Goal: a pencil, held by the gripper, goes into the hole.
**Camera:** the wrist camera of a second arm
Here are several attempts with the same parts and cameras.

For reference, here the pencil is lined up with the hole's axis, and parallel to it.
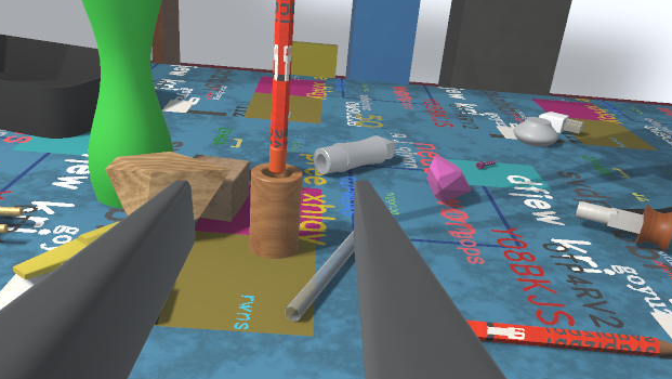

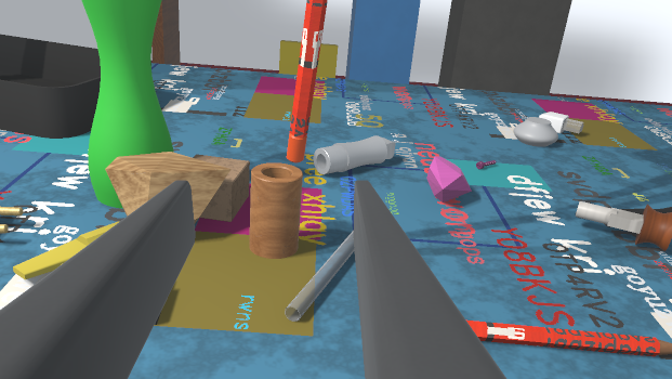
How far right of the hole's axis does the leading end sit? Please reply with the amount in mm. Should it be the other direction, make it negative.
8
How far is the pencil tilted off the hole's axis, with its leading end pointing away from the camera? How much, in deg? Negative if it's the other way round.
8
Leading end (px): (294, 159)
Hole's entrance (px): (277, 171)
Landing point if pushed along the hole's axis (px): (293, 184)
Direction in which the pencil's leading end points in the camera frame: [-0.16, 0.82, 0.55]
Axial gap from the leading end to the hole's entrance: 12 mm

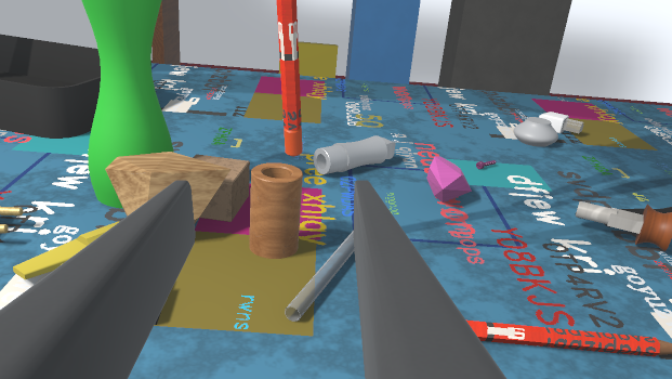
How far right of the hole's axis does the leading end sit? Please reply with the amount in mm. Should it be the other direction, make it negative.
8
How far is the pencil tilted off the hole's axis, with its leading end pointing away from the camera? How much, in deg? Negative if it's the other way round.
7
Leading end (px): (293, 153)
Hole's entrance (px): (277, 171)
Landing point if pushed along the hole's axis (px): (292, 179)
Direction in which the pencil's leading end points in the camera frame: [0.01, 0.84, 0.55]
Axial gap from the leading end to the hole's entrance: 13 mm

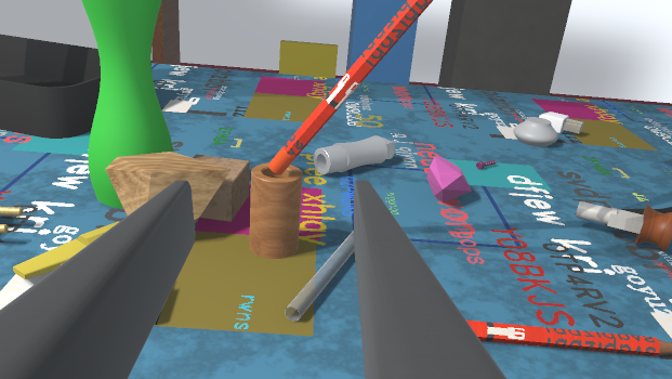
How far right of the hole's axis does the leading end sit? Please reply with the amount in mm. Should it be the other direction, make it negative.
-1
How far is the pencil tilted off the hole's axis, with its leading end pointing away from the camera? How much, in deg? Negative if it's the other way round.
13
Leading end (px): (274, 170)
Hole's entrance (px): (277, 171)
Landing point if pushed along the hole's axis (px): (274, 173)
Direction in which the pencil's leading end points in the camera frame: [-0.62, 0.62, 0.48]
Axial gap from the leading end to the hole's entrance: 2 mm

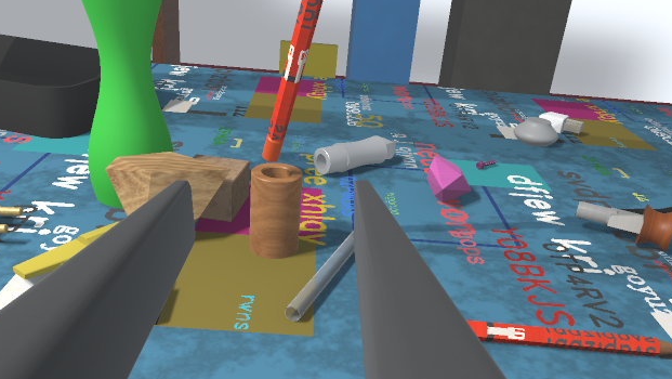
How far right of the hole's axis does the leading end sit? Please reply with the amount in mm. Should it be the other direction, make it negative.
-4
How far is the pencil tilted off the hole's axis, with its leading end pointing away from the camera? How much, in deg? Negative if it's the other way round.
19
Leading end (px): (270, 157)
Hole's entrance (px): (277, 171)
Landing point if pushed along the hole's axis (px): (269, 173)
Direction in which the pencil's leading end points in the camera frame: [-0.27, 0.69, 0.67]
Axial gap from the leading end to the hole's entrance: 8 mm

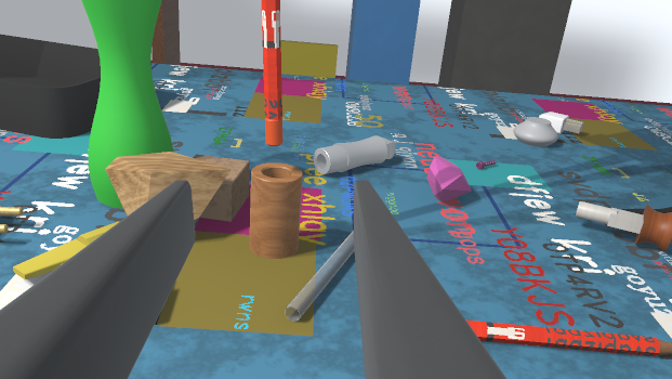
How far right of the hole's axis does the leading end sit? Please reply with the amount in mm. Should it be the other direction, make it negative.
-2
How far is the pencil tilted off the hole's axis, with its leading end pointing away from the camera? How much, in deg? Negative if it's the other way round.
-1
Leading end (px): (274, 144)
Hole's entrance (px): (277, 171)
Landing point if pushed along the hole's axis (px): (273, 172)
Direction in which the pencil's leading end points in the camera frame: [-0.01, 0.91, 0.42]
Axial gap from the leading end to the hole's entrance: 15 mm

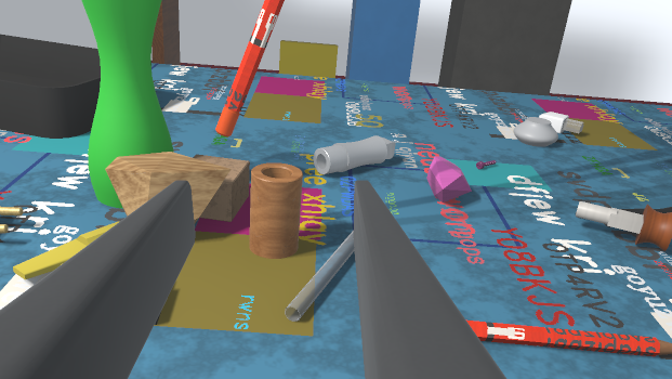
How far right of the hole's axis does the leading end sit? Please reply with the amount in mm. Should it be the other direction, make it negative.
-27
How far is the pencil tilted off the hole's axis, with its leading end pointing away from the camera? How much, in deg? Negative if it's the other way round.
-4
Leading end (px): (222, 134)
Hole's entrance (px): (277, 171)
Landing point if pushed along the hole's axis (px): (222, 164)
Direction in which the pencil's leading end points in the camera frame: [-0.41, 0.86, 0.31]
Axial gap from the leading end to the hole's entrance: 16 mm

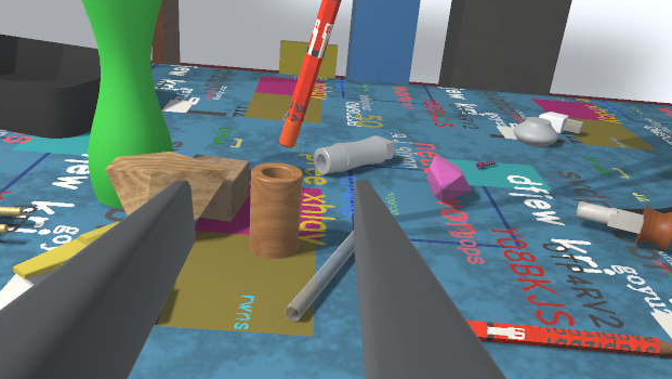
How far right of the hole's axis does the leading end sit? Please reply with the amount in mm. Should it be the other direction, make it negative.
4
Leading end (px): (286, 145)
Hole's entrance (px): (277, 171)
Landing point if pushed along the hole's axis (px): (285, 169)
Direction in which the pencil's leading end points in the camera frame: [-0.31, 0.85, 0.42]
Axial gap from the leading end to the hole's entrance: 13 mm
